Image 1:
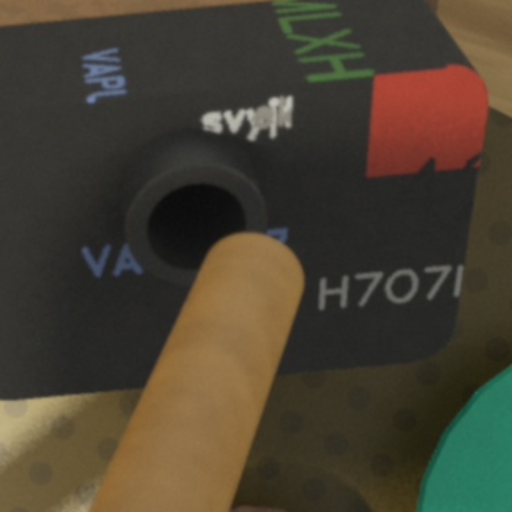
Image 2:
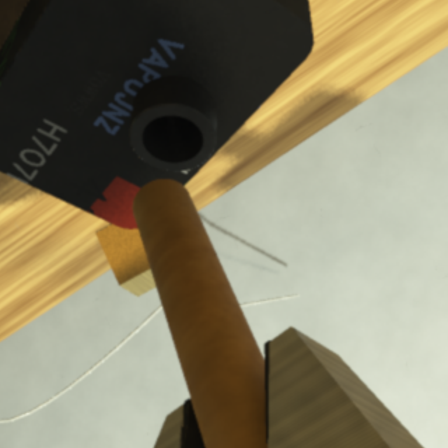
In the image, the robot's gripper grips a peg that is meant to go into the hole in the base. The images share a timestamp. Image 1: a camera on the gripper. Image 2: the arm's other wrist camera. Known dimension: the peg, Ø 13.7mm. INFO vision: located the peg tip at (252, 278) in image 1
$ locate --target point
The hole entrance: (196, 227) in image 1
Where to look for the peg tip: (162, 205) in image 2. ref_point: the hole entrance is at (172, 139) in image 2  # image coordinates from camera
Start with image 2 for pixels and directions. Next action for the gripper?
Tilt the peg's back end 13 degrees to the left and 17 degrees further from the camera, pivoting on its leading end. Move the peg 1.3 mm to the right and 5.5 mm nearer to the camera. Then guide it straight in.
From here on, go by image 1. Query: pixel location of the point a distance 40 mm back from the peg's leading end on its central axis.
(179, 462)
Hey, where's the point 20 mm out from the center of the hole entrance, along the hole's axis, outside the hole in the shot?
(216, 305)
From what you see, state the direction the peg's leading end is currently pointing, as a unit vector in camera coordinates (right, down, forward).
[0.30, -0.60, 0.74]
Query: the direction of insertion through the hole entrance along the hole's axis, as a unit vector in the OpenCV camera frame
[-0.07, -0.64, 0.77]
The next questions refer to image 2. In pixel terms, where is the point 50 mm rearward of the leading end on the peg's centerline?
(213, 341)
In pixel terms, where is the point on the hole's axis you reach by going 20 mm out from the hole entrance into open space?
(168, 199)
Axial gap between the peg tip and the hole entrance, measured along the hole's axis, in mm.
16.7 mm
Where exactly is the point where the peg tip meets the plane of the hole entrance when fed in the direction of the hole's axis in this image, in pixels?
(166, 156)
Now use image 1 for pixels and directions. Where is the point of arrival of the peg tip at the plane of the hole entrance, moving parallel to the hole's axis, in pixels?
(233, 214)
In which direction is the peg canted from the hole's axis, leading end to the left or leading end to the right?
Right
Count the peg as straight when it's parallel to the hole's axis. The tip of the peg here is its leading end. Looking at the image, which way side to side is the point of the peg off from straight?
Right
